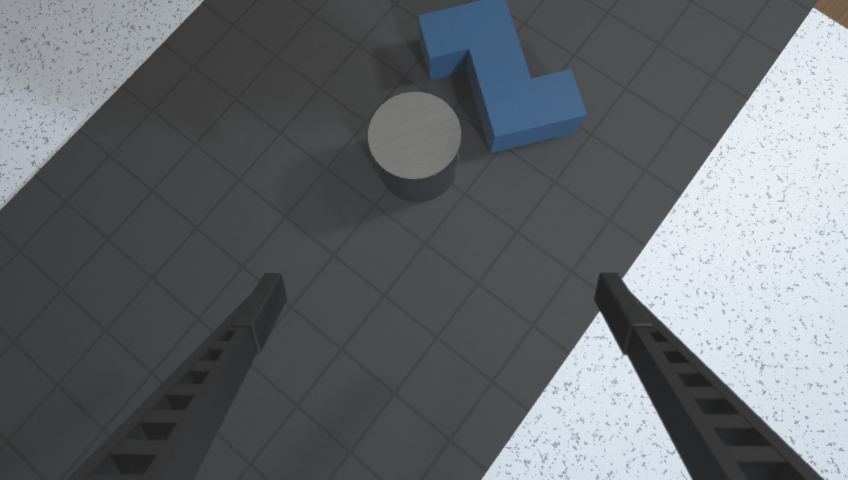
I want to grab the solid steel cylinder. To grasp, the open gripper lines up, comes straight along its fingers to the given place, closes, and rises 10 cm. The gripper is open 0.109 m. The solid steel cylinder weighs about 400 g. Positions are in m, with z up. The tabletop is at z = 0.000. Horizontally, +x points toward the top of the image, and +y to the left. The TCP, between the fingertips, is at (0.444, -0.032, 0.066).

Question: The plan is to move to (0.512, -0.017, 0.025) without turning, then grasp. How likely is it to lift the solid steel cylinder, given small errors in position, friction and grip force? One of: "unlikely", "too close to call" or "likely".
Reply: likely

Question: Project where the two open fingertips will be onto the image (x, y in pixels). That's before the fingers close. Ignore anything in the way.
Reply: (292, 151) and (521, 149)

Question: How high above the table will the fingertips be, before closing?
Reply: 0.025 m

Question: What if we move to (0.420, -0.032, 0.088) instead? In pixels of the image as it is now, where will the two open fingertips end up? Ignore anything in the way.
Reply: (253, 360) and (630, 361)

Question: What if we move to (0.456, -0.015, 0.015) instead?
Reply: (288, 271) and (517, 270)

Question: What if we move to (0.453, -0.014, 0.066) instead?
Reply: (236, 260) and (541, 259)
